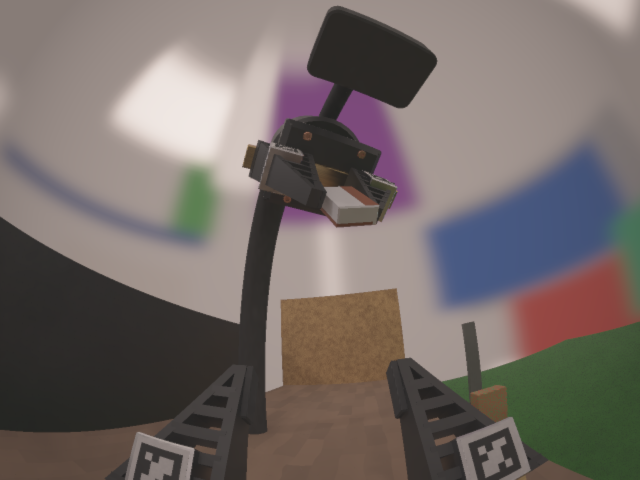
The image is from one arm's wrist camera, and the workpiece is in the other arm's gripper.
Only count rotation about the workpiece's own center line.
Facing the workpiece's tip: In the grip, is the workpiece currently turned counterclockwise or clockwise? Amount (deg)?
15 degrees counterclockwise

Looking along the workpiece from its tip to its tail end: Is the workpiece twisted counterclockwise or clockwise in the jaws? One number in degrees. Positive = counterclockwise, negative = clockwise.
+15

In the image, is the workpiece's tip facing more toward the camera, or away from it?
toward

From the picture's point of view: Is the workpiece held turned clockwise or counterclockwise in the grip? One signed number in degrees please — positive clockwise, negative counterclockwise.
-15
